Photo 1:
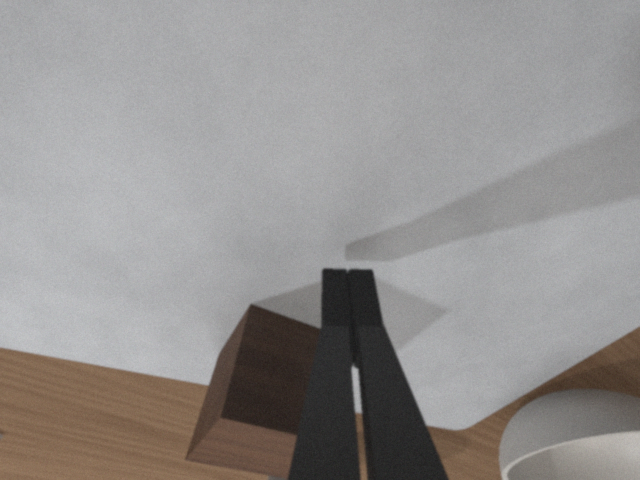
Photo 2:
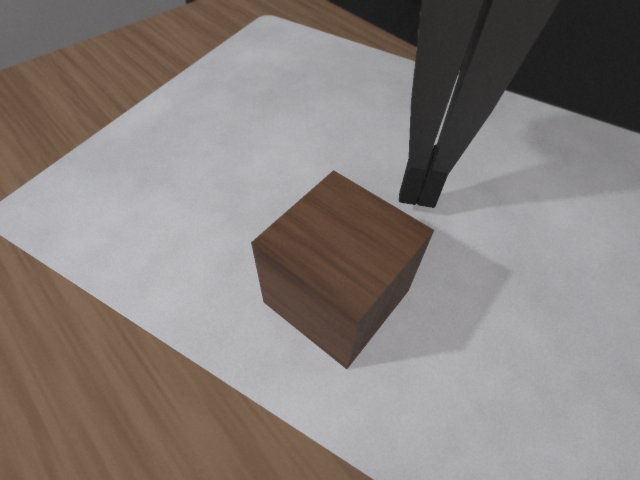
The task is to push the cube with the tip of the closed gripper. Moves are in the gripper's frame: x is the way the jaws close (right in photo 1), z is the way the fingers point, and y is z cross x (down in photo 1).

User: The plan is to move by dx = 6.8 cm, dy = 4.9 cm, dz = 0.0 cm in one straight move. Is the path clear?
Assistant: Yes

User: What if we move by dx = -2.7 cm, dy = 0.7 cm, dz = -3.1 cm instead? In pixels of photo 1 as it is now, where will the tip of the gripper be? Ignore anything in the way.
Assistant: (263, 363)
